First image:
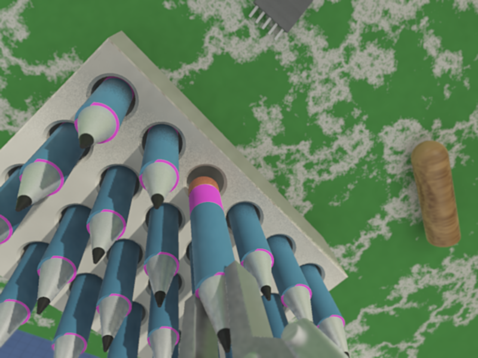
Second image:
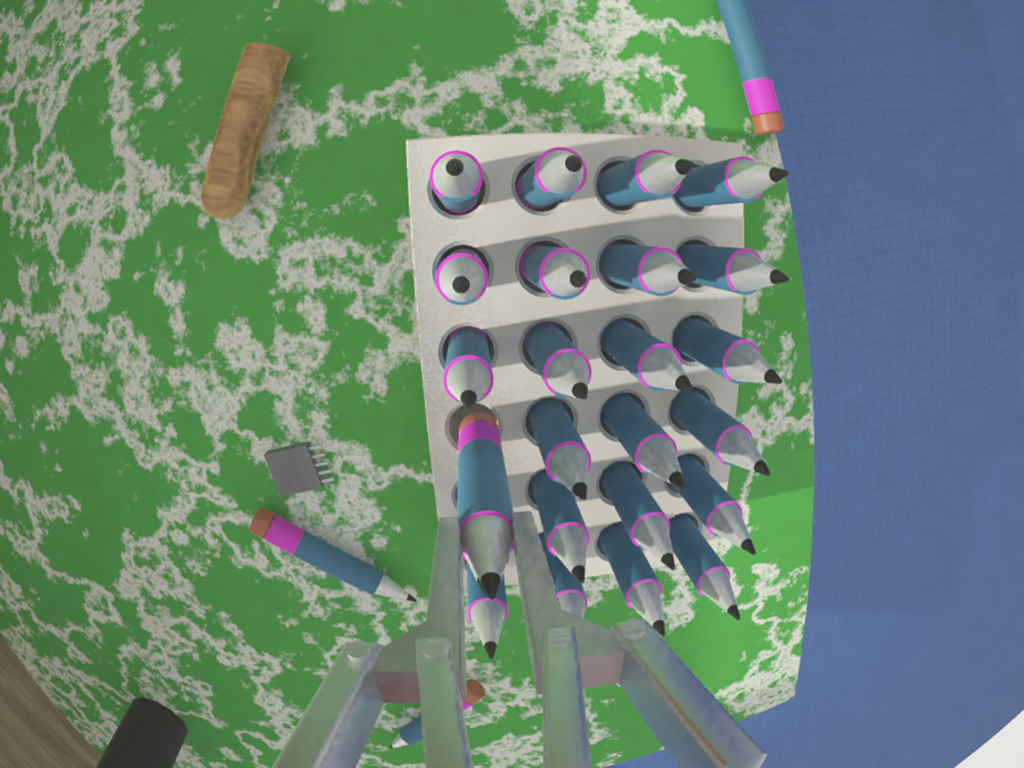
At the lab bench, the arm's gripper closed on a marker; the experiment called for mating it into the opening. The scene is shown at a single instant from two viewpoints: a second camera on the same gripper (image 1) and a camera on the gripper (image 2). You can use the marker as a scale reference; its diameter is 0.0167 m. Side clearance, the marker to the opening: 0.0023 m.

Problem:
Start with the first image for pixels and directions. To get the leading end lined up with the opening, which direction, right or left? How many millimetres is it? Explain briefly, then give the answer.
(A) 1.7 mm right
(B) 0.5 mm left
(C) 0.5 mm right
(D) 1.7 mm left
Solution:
Leading end at (203, 189), opening at (205, 184)
Gap along the axis ≈ 3.4 mm
Pushed straight in, it lands at (202, 186)
Its miss has a component of 3.0 px left
Scale that way ≈ 1.79 px/mm
Offset = 3.0 / 1.79 = 1.7 mm
So: A
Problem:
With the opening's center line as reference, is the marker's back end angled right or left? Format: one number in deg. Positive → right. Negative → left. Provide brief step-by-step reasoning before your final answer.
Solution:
Leading end at (203, 189)
50 mm back along its center line: (210, 240)
If it were straight, that would be at (211, 240)
The difference has a component of 0.2 px left
At about 2.31 px/mm, that's 0.2 / 2.31 = 0.1 mm
Its back end leans asin(0.1 / 50) = 0° that way
So: 0
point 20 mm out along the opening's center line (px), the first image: (208, 200)
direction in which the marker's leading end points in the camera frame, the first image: [-0.15, -0.42, 0.89]
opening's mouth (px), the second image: (473, 428)
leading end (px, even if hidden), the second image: (478, 430)
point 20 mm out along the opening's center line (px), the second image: (474, 446)
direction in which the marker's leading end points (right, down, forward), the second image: [-0.09, -0.27, 0.96]
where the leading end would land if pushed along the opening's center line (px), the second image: (478, 427)
